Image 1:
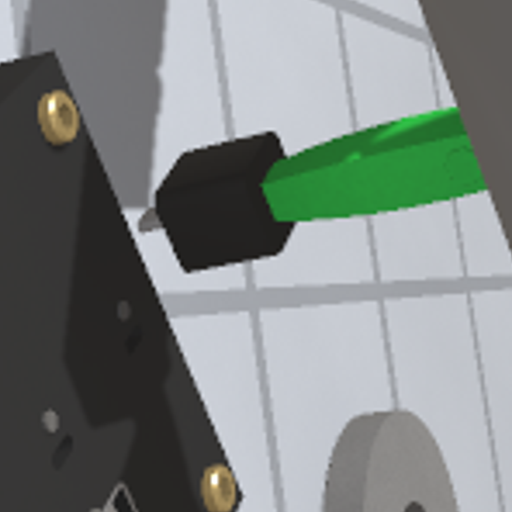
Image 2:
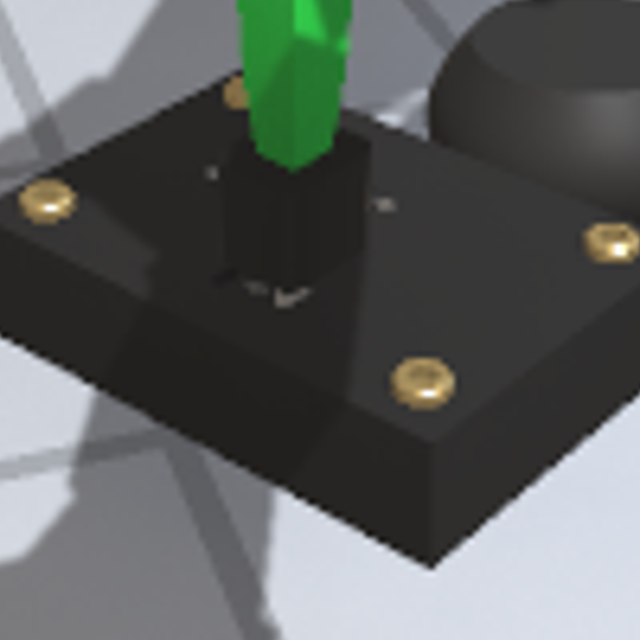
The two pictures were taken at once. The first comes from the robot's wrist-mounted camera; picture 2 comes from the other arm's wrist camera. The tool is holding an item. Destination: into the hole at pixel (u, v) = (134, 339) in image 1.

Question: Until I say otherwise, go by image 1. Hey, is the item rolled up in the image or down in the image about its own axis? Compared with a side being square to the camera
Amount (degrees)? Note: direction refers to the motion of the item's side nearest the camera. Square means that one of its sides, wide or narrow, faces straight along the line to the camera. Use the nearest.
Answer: Can't tell exactly from this view: somewhere between 6 deg down and 49 deg down. I'd look again from closer, or from another side.
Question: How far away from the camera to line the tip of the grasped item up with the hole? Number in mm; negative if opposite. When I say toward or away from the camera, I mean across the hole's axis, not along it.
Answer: 2.1
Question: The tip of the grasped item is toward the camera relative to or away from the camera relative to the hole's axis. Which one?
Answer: toward
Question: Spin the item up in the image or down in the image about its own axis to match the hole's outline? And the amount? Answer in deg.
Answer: Can't tell exactly from this view: somewhere between 21 deg up and 17 deg down. A closer look or another angle would help.
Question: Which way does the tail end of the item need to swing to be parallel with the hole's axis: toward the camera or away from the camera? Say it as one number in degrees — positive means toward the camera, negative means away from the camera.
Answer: 0
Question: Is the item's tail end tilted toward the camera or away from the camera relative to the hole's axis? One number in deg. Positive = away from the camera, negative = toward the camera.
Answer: 0
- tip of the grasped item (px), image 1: (144, 220)
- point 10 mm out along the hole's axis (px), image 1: (216, 327)
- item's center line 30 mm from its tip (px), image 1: (408, 162)
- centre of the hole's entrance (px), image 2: (228, 275)
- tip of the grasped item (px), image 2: (293, 296)
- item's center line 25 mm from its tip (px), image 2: (294, 55)
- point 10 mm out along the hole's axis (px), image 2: (225, 185)
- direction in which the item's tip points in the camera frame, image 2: [-0.03, 0.86, 0.52]
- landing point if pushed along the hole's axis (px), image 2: (294, 338)
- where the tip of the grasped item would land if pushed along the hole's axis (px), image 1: (107, 227)
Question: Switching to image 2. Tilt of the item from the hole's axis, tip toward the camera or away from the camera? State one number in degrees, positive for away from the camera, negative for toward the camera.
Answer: 2
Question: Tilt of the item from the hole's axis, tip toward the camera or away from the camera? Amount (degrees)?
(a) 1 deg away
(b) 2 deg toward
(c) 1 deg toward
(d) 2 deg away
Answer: d
